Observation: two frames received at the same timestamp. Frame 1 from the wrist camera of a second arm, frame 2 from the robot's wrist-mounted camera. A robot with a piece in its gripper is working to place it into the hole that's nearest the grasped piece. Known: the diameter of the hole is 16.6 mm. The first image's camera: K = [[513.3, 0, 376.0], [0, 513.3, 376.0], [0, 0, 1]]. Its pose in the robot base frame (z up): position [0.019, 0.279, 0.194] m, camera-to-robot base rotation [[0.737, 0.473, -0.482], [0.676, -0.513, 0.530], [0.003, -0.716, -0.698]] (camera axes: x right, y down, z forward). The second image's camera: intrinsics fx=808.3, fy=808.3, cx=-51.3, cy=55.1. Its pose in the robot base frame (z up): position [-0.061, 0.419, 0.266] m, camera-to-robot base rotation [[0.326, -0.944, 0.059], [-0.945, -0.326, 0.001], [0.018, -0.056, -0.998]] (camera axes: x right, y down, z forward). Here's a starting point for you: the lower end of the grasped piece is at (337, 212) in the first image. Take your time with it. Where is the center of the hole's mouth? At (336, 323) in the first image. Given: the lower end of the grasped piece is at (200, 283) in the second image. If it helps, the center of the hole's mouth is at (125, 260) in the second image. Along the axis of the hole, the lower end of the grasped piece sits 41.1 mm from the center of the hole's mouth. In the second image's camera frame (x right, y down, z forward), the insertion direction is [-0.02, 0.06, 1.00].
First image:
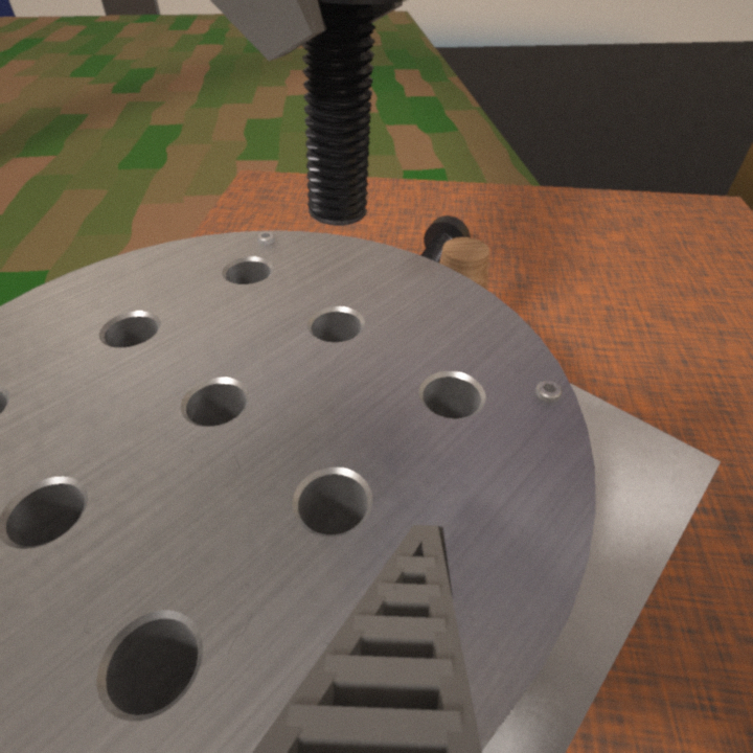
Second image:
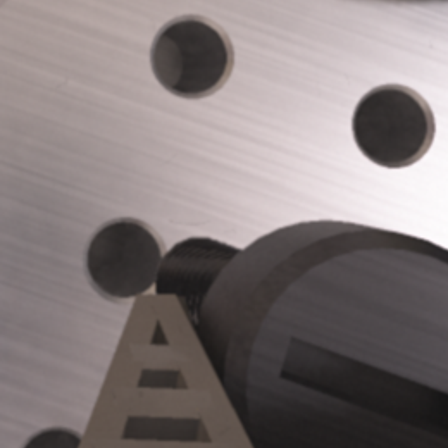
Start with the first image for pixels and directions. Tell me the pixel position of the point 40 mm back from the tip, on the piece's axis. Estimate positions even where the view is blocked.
(338, 36)
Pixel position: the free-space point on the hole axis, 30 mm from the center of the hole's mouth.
(330, 241)
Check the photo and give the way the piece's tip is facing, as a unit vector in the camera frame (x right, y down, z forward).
[-0.06, 0.72, 0.69]
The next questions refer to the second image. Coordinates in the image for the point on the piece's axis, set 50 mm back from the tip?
(341, 366)
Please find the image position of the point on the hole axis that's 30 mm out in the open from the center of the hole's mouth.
(164, 293)
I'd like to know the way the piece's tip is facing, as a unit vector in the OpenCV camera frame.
[0.01, 0.11, 0.99]
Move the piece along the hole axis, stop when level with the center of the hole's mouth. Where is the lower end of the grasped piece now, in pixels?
(138, 241)
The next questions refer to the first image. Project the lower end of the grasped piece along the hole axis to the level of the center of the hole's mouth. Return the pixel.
(343, 332)
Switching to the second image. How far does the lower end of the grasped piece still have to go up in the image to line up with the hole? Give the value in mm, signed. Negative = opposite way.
-4.2
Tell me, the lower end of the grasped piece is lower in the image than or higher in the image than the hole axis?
Higher
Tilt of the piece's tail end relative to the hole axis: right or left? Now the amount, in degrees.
Left, 1.5°
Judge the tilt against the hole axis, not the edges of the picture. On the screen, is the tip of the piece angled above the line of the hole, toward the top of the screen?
No
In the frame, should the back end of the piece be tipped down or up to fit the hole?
down
